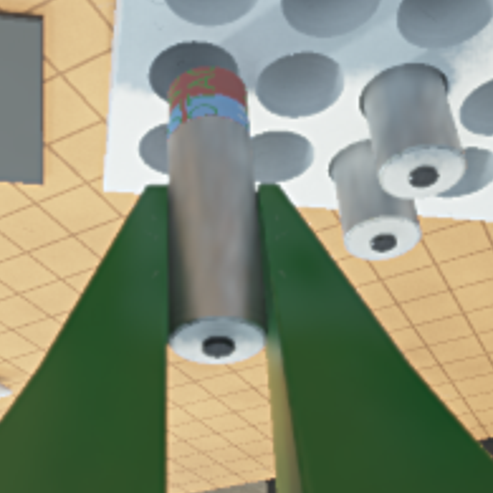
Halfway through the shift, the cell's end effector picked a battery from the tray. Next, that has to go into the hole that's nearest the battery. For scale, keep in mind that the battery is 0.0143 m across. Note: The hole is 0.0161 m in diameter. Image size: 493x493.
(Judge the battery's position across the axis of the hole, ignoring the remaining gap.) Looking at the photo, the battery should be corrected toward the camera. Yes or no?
Yes
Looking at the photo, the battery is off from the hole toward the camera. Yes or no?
No
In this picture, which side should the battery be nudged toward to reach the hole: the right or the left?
It should be nudged toward the left.
